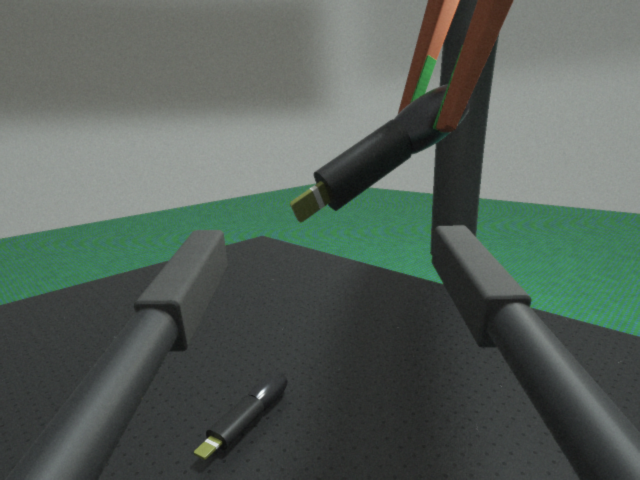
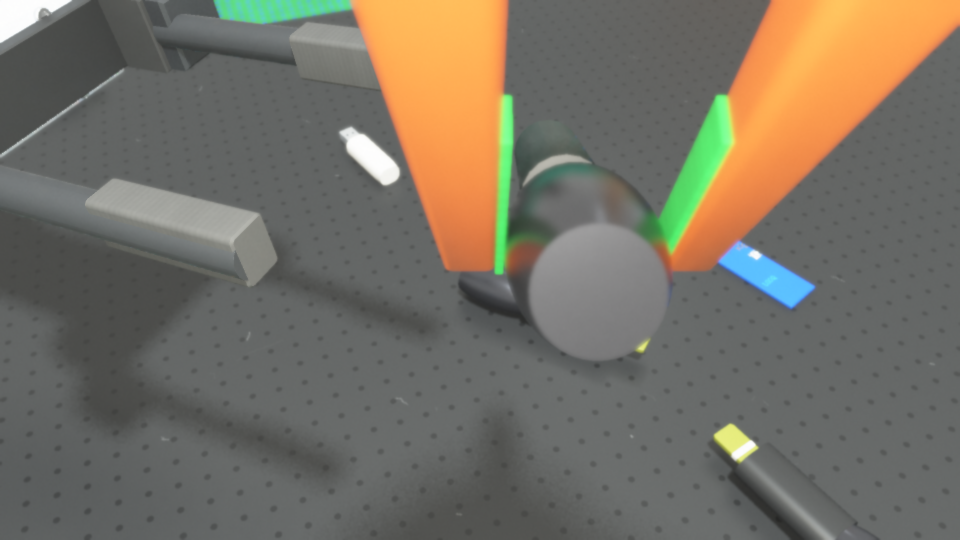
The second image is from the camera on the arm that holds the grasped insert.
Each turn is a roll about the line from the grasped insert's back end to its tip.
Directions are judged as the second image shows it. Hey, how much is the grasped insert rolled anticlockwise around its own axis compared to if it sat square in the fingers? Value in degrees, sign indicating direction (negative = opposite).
18

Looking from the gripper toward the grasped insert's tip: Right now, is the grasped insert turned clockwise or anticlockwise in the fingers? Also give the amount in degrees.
Anticlockwise, 18°

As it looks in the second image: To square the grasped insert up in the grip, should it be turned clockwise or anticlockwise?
Clockwise
